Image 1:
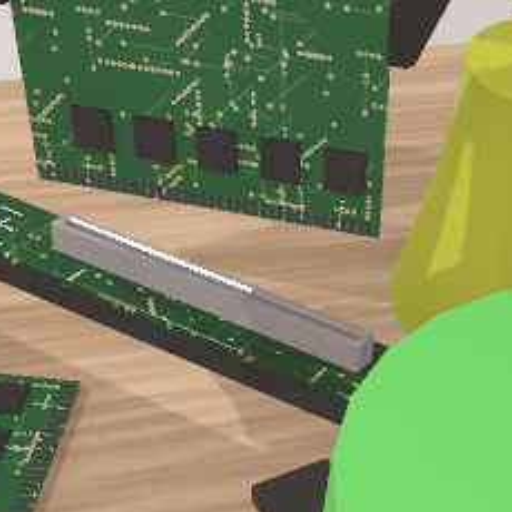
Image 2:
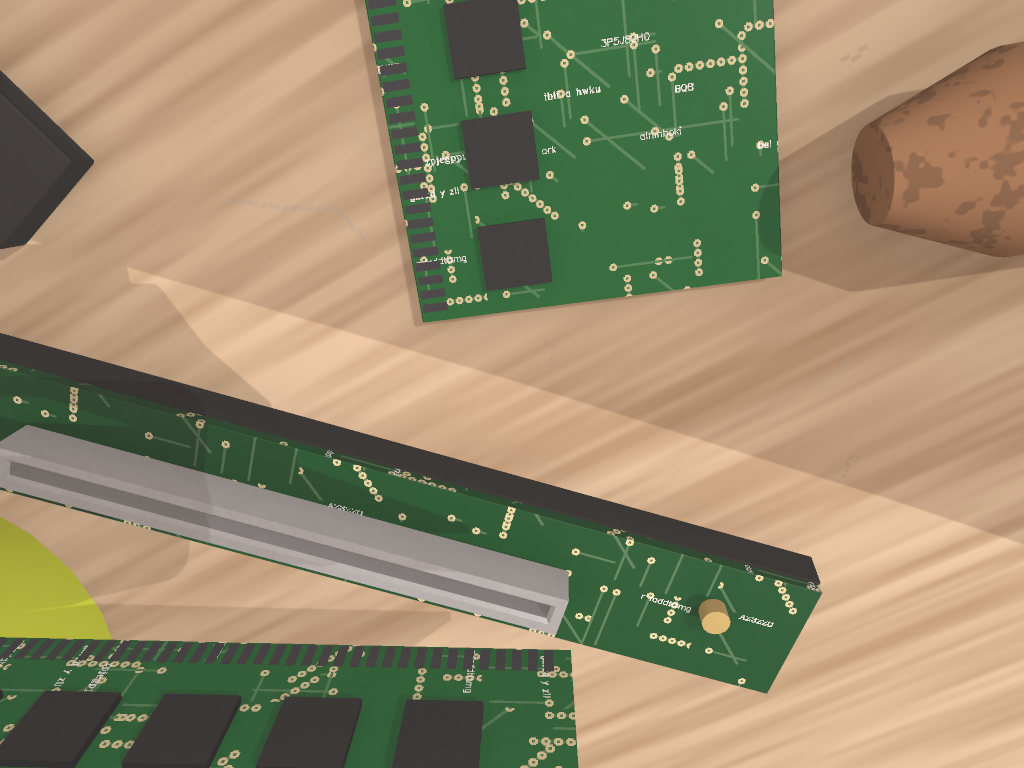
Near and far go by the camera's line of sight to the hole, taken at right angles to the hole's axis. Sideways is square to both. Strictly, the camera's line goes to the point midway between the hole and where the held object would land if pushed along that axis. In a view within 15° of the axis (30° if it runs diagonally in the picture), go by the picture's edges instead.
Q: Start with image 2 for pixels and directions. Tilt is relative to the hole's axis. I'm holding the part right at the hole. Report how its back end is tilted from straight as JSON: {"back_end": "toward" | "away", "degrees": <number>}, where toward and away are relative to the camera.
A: {"back_end": "toward", "degrees": 2}
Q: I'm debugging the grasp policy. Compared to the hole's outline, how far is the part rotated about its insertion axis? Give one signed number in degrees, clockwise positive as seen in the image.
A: -15°
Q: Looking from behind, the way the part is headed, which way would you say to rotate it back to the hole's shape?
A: Clockwise.
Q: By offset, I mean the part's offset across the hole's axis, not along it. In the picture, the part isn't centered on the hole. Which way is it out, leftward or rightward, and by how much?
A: Rightward, 4.8 mm
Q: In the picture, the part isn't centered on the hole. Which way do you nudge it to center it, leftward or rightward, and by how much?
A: Leftward, 4.8 mm
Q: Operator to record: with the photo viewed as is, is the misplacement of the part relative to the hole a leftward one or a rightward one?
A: Rightward
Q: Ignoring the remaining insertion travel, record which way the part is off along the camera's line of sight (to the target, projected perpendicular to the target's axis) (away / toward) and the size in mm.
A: Away, 4.4 mm
